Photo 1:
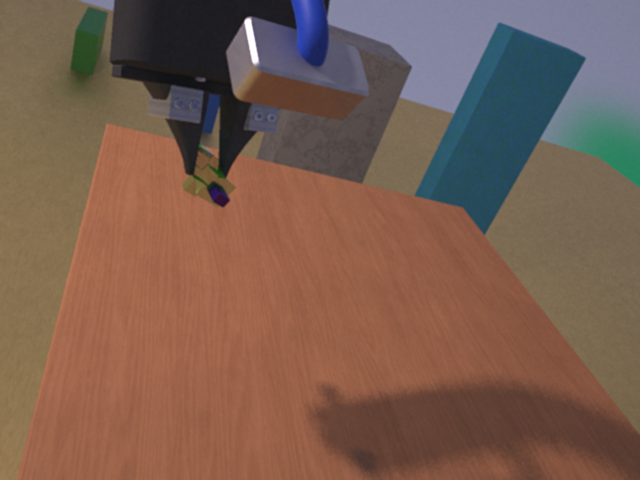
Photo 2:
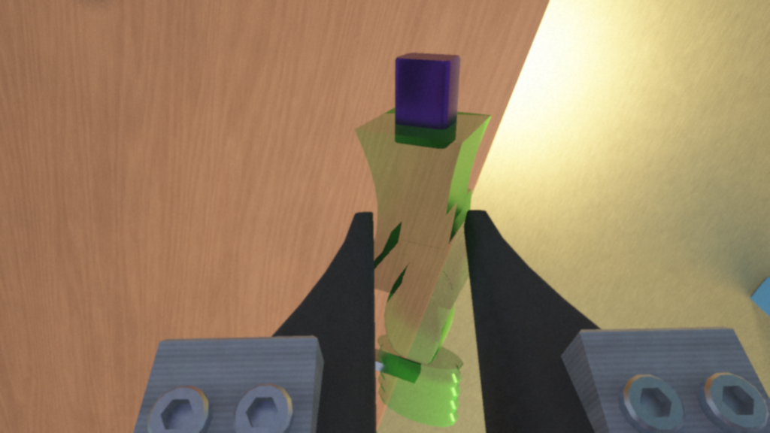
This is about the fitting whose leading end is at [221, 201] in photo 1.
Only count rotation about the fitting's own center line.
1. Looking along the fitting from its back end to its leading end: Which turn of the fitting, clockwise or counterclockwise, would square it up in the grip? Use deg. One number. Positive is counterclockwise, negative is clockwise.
-27
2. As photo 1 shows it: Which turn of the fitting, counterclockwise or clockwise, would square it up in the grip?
counterclockwise
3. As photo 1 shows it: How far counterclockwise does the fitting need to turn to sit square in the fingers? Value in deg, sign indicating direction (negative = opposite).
27
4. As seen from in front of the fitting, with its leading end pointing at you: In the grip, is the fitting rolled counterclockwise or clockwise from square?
clockwise
